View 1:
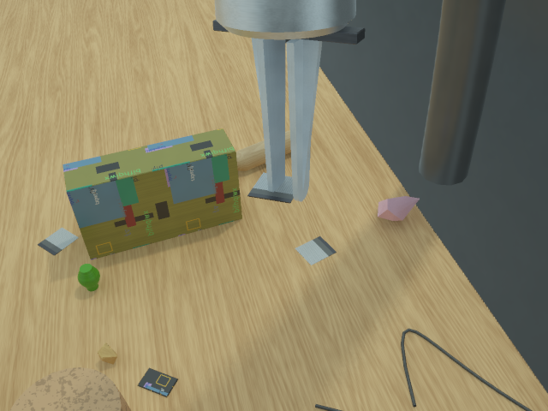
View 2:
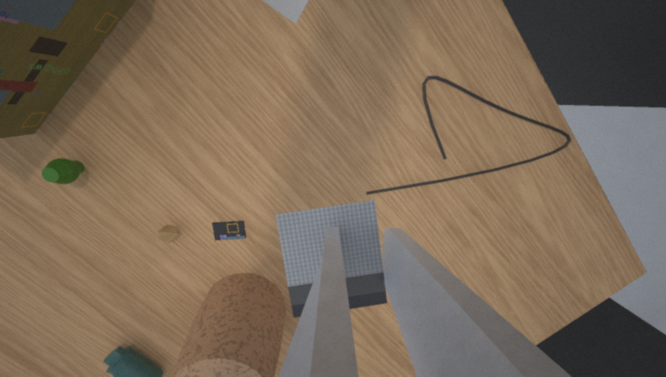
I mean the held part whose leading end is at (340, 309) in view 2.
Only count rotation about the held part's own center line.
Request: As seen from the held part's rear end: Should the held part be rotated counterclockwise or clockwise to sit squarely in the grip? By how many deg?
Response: clockwise, 2 degrees

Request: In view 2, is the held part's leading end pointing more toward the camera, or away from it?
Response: away

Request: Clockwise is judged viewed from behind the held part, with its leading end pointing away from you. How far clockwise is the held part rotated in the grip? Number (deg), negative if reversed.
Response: -2
